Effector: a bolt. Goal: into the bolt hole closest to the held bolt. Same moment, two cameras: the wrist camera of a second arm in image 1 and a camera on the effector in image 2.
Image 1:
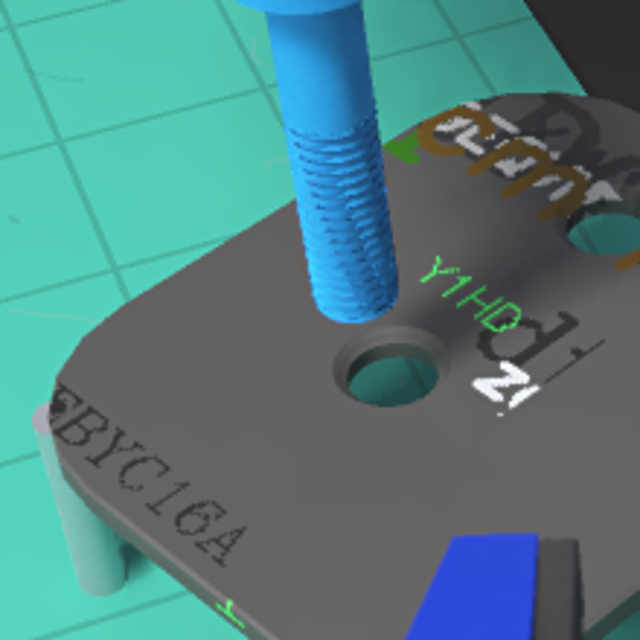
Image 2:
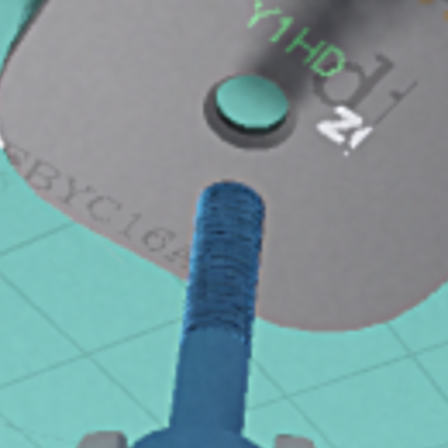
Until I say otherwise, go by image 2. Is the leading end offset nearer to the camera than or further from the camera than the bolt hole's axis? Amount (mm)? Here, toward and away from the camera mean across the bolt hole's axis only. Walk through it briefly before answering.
Image 2: leading end at (231, 204), bolt hole at (250, 113)
Image 1: leading end at (356, 294), bolt hole at (392, 365)
Let g be the gap along the axis, d the offset away from image 2's camera, and s the offset to the right in image 2
s ≈ -0.7 mm
In image 2 it looks 10.4 mm out along the axis: 0.63 g + 0.77 d = 10.4
In image 1 it looks 6.7 mm out along the axis: 0.73 g - 0.61 d - 0.3 s = 6.7
Solving: g = 12.0 mm, d = 3.7 mm
=> further, 3.7 mm
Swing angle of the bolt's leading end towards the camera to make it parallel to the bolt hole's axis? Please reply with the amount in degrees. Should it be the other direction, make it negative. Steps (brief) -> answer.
If it were straight, the bolt would be seen about 43° from end-on
It's seen about 45° from end-on
Its tail end leans 45 - 43 = 2° further from the camera, so its leading end points nearer to the camera
=> -2
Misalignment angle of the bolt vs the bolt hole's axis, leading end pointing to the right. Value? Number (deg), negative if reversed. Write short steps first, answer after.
Leading end at (231, 204)
30 mm back along its center line: (208, 411)
If it were straight, that would be at (203, 403)
The difference has a component of 5.2 px to the right
At about 9.68 px/mm, that's 5.2 / 9.68 = 0.5 mm
Its tail end leans asin(0.5 / 30) = 1° that way, so its leading end points to the left
=> -1
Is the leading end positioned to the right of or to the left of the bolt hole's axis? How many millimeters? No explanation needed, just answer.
left, 0.7 mm
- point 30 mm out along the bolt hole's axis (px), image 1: (357, 111)
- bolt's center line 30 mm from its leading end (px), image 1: (316, 28)
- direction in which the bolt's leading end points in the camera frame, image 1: [0.00, 0.64, 0.77]
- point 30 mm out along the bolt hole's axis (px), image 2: (225, 296)
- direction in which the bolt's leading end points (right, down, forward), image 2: [0.02, -0.85, 0.53]
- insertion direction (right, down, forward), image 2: [0.03, -0.82, 0.57]
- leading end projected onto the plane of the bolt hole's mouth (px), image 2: (241, 136)
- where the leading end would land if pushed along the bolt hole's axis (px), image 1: (370, 390)
